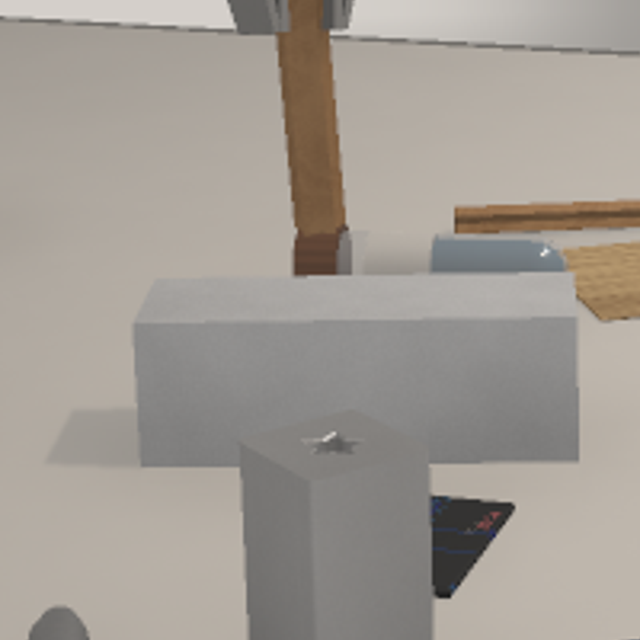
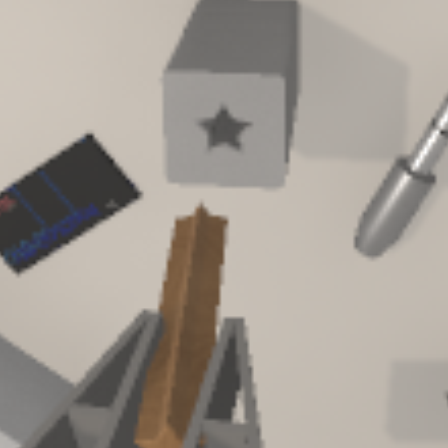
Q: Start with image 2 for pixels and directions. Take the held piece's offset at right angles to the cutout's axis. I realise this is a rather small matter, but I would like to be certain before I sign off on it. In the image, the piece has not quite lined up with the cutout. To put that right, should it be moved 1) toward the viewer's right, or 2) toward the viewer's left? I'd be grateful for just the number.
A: 2
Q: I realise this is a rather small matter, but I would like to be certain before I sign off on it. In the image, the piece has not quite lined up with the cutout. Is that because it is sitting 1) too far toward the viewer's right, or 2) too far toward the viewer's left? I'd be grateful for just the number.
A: 1
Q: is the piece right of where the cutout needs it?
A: yes
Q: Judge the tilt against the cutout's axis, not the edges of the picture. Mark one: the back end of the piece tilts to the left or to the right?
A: right
